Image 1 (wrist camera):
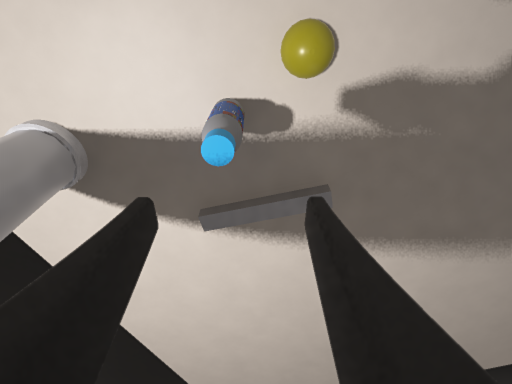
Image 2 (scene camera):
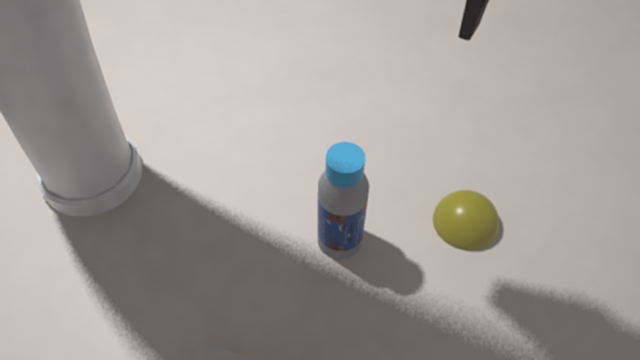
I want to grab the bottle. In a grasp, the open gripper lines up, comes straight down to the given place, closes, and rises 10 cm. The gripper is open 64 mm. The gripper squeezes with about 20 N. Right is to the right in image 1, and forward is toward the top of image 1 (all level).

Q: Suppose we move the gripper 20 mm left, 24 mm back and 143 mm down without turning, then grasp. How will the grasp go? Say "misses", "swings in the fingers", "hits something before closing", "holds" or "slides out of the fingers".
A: holds

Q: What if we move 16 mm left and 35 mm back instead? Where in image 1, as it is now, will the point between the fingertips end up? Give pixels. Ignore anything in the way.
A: (202, 270)

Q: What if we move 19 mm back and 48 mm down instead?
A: (238, 192)

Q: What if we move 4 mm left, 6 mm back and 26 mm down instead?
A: (228, 194)

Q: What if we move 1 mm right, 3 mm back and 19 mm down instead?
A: (235, 195)

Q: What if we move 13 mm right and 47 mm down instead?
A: (260, 165)

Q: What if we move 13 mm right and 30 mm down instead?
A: (260, 179)

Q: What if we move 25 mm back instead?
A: (233, 255)

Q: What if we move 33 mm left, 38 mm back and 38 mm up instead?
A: (142, 354)
